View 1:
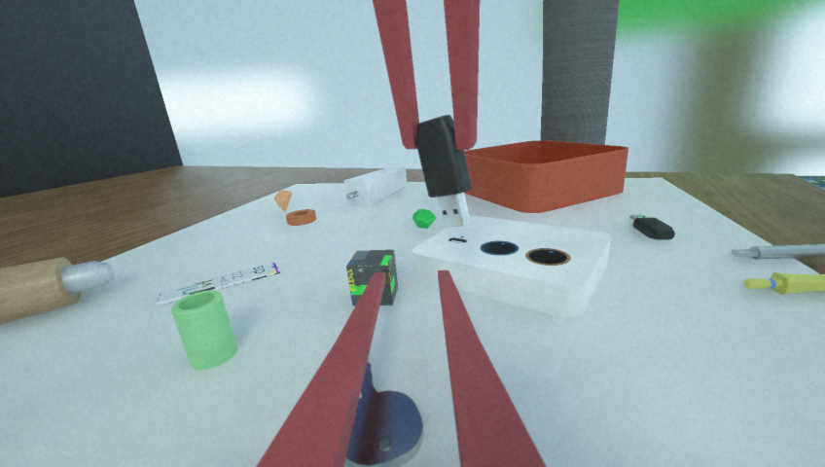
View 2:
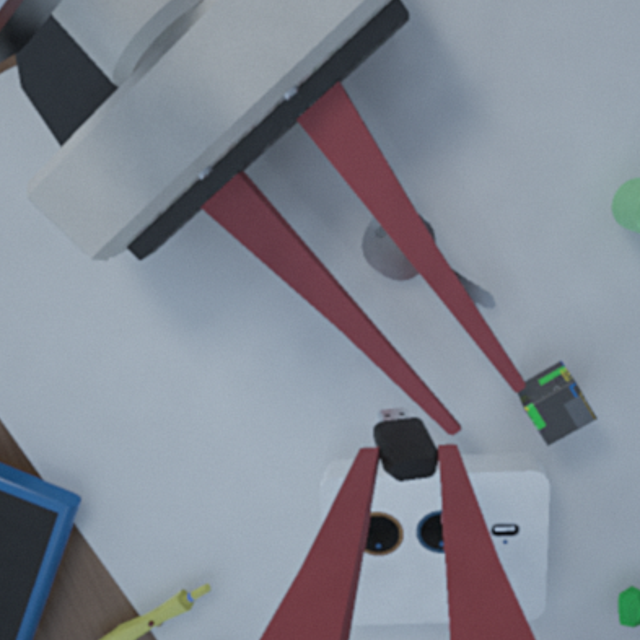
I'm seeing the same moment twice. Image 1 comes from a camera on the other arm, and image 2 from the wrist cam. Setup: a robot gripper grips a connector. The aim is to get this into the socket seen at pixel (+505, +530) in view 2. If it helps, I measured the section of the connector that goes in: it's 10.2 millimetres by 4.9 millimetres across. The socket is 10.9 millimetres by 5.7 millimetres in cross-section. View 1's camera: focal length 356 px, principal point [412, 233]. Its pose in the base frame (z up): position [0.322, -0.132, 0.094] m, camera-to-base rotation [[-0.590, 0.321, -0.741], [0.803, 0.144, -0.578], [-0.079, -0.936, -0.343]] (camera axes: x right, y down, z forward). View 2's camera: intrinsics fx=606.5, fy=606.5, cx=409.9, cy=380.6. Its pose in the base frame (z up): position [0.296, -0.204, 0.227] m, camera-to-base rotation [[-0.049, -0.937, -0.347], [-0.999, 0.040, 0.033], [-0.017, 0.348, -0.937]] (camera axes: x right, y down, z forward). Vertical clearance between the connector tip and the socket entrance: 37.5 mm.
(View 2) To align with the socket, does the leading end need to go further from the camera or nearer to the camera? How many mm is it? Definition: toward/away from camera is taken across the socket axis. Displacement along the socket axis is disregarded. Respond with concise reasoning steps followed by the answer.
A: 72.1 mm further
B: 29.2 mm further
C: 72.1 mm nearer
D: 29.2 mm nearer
View 2: leading end at [392, 415], socket at [505, 530]
View 1: leading end at [457, 225], socket at [457, 240]
Let g be the gap along the axis, d the offset away from view 2's camera, and s the offset to the right in view 2
s ≈ -35.4 mm
In view 2 it looks -40.6 mm out along the axis: 0.57 g + 0.81 d + 0.1 s = -40.6
In view 1 it looks 5.4 mm out along the axis: 0.93 g + 0.33 d + 0.16 s = 5.4
Solving: g = 37.5 mm, d = -72.1 mm
Answer: A
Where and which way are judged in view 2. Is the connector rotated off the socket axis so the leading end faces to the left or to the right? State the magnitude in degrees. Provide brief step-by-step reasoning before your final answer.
Leading end at [392, 415]
30 mm back along its center line: [410, 459]
If it were straight, that would be at [387, 460]
The difference has a component of 22.9 px to the right
At about 3.73 px/mm, that's 22.9 / 3.73 = 6.1 mm
Its back end leans asin(6.1 / 30) = 12° that way, so its leading end points to the left
Answer: 12° left
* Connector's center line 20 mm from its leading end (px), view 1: [444, 168]
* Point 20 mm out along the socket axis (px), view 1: [456, 208]
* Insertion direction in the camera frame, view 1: [0.08, 0.94, 0.34]
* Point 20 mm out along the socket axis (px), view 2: [512, 560]
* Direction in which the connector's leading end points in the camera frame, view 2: [-0.19, -0.34, 0.92]
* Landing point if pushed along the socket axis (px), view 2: [396, 374]
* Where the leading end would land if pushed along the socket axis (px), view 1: [460, 317]
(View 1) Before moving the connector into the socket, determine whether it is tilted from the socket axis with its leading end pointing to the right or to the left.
Right
